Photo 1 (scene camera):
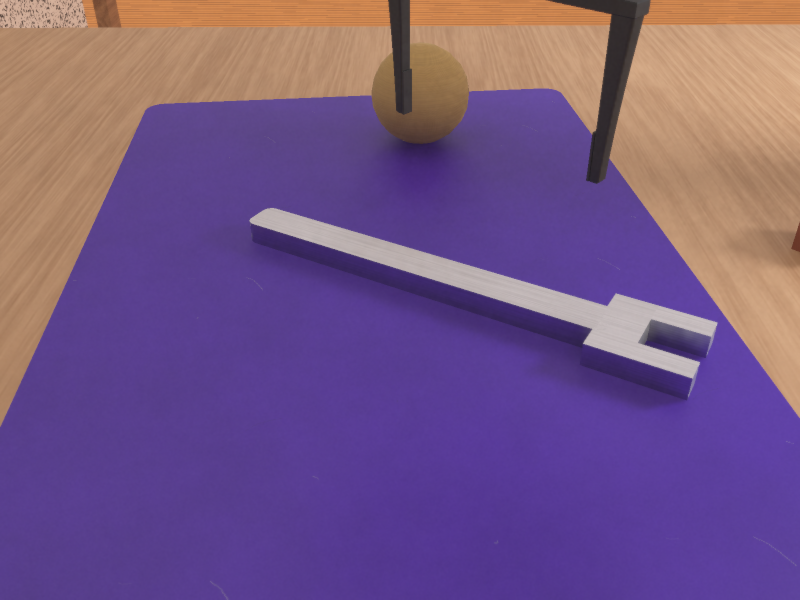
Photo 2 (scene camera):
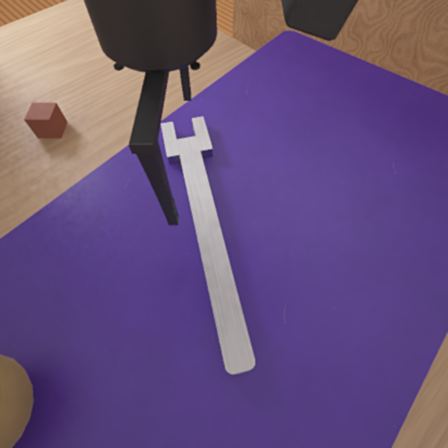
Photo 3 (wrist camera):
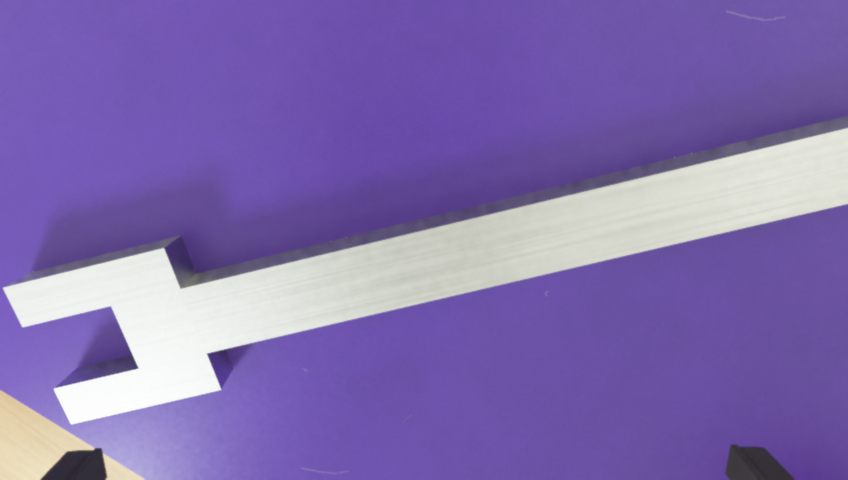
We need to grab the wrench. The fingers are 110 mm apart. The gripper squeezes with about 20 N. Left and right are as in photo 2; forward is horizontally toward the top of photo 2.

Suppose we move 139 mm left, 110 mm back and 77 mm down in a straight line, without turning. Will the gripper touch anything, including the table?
Yes.
